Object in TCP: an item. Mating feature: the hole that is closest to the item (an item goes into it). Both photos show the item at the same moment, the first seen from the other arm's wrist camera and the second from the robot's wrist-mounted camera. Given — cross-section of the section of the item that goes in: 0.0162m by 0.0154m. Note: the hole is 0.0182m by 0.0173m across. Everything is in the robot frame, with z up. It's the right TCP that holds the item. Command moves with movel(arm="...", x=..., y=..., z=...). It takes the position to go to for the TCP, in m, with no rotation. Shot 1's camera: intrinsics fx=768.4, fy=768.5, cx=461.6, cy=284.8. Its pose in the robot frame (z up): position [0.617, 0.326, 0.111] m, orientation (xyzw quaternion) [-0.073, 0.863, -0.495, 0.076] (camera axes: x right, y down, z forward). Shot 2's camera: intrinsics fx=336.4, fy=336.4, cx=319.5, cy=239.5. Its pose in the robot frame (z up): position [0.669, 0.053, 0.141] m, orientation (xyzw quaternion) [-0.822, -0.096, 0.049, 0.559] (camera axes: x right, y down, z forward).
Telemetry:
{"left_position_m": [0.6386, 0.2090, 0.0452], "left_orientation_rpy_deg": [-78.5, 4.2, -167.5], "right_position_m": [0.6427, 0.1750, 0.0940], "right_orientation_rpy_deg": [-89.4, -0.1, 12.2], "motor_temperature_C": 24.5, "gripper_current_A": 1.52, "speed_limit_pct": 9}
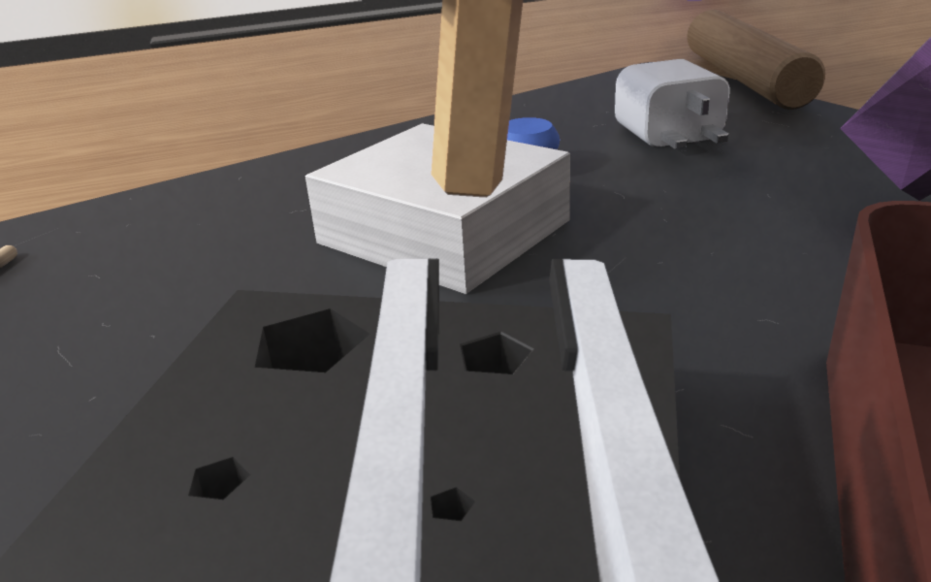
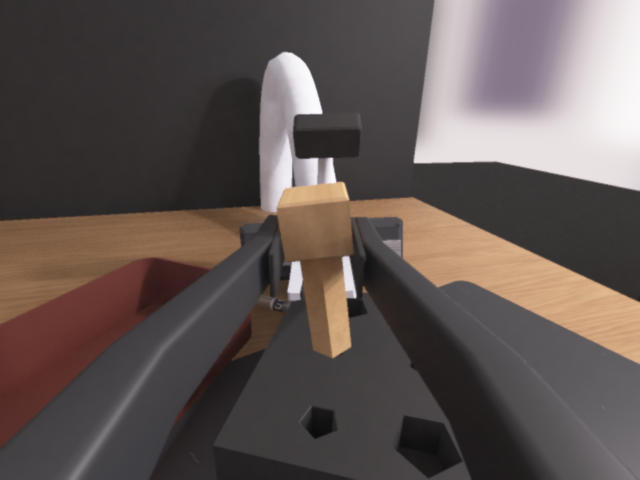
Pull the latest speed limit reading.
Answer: 9%

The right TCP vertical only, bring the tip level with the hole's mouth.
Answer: movel(arm="right", x=0.6427, y=0.1750, z=0.0488)
